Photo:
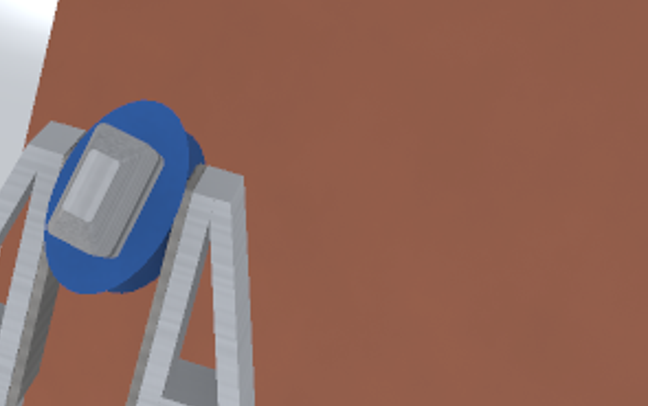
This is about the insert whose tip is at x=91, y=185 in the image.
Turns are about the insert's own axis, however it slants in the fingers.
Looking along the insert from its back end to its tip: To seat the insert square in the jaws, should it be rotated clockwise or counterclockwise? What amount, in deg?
10 deg clockwise
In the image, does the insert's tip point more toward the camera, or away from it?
toward
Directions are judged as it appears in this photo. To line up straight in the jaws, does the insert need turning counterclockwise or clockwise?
counterclockwise
